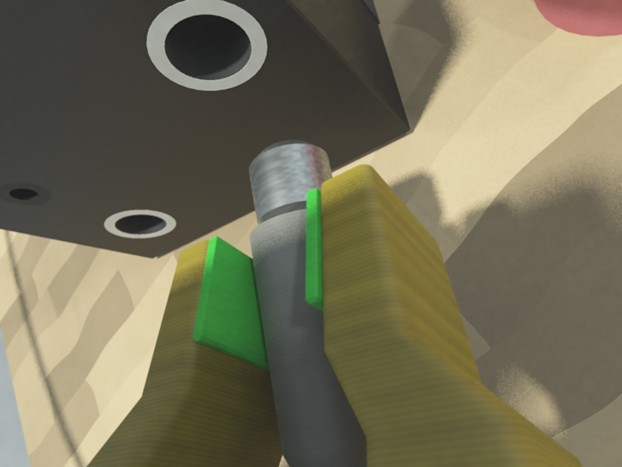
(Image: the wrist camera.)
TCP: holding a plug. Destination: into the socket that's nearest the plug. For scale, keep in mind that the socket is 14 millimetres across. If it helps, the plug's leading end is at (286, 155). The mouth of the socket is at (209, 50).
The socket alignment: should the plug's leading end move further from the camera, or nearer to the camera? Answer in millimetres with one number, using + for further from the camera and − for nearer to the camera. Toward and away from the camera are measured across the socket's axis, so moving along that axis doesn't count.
-8.7

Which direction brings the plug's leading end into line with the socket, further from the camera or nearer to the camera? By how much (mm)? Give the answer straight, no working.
Nearer, 8.7 mm

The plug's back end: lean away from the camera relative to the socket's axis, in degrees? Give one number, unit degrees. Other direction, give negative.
2

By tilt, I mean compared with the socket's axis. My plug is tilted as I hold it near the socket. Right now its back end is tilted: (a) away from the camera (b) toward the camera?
a

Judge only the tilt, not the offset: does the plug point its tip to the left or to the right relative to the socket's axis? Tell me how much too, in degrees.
Left, 1°

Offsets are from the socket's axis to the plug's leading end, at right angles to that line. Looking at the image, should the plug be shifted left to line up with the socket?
Yes

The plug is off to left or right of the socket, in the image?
Right
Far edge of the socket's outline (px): (216, 79)
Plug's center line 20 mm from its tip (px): (308, 265)
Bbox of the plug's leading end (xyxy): [259, 139, 314, 169]
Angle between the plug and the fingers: 20°
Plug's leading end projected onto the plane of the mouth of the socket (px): (273, 80)
